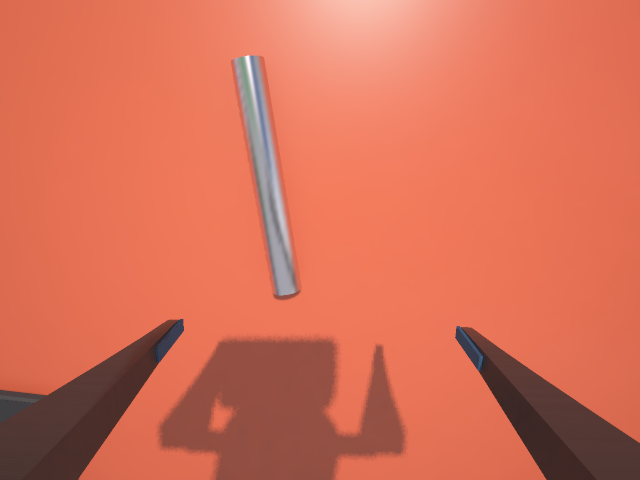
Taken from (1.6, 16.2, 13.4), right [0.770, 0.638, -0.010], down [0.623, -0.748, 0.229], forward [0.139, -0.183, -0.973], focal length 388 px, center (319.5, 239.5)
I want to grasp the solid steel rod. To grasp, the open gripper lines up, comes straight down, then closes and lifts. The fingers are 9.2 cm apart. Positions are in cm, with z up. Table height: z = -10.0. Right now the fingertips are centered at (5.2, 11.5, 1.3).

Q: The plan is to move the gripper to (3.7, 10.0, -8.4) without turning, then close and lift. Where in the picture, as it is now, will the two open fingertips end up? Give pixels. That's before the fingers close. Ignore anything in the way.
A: (205, 254) and (363, 258)

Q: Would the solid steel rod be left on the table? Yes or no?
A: Yes

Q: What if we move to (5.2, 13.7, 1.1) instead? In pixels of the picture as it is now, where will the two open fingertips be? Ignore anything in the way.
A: (222, 276) and (497, 283)

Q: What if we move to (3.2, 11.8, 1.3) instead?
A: (138, 283) and (416, 290)
